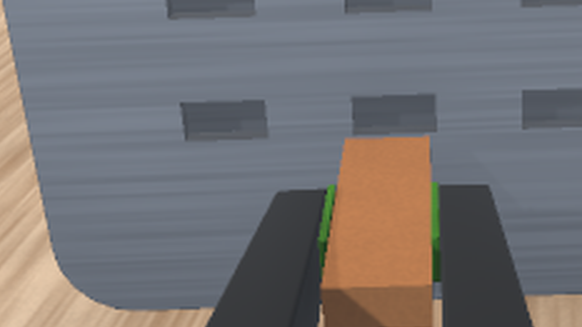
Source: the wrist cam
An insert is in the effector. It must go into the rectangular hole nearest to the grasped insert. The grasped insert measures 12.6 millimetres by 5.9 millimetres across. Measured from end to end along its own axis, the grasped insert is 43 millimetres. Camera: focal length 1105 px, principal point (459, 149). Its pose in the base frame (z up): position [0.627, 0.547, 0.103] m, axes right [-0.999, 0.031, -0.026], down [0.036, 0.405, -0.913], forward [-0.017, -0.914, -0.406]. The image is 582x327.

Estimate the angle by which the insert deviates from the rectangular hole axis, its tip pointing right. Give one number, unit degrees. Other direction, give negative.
0.0

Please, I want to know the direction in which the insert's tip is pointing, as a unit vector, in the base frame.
[0.00, -1.00, 0.00]

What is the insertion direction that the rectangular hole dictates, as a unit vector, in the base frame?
[0.00, -1.00, 0.00]

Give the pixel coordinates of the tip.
(388, 156)

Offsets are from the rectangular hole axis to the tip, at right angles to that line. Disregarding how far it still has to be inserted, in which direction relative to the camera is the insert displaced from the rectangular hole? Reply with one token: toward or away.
away

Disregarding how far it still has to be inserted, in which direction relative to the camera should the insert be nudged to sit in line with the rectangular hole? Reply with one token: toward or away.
toward

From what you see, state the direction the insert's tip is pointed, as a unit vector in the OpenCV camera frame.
[-0.03, -0.41, 0.91]

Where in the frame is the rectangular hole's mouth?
(394, 114)

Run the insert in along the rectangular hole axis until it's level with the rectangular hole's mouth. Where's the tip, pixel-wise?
(390, 124)

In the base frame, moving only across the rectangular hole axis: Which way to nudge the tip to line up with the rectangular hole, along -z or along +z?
+z

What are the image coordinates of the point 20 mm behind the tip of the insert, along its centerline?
(384, 217)

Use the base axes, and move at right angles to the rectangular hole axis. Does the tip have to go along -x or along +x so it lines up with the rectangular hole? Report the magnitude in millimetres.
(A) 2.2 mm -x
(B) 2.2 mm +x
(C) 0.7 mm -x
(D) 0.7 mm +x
C

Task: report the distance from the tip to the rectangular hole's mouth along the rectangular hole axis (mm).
12.3

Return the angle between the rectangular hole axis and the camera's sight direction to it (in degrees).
22.1
